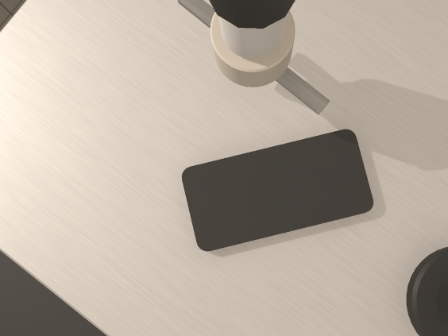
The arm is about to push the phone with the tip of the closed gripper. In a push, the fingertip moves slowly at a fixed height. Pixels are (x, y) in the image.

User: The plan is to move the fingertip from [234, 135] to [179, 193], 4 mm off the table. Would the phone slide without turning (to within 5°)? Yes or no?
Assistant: No
